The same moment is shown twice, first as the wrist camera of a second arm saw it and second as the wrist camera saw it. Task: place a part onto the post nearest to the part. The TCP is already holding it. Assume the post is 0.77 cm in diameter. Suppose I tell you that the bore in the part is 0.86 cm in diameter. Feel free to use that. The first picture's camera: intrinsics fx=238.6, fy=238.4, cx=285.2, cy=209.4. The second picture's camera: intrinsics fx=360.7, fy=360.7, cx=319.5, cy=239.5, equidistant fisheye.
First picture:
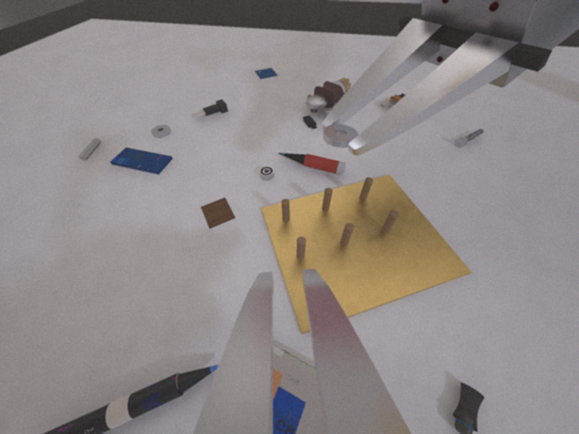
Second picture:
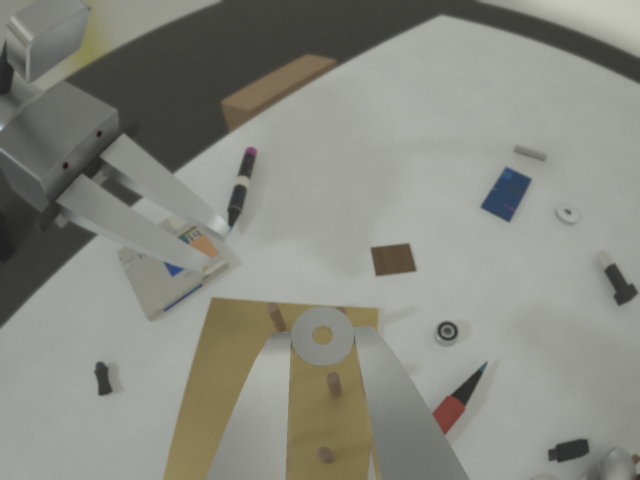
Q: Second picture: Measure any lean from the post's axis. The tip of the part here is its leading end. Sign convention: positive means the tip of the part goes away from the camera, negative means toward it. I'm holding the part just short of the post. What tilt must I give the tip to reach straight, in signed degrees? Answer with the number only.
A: -6
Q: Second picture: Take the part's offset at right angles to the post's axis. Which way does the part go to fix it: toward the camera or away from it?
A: Away from the camera, 1.0 mm.
